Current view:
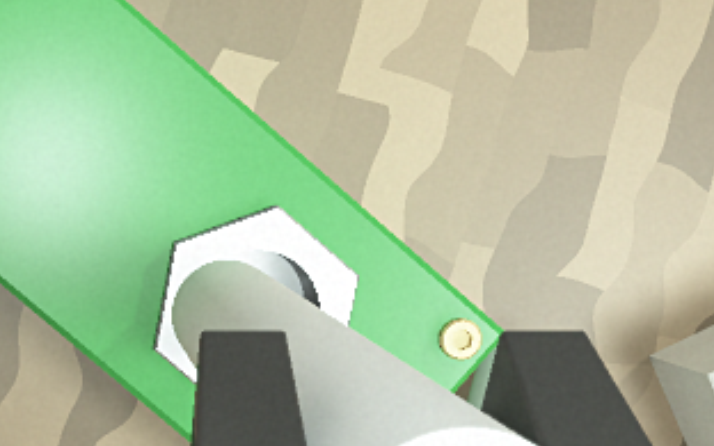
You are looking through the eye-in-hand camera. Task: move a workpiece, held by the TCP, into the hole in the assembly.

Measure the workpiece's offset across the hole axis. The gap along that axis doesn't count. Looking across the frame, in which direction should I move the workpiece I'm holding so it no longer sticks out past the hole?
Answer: To the right.
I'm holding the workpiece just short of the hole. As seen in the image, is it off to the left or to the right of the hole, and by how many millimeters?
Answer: To the left, 4.7 mm
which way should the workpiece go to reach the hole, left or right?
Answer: right
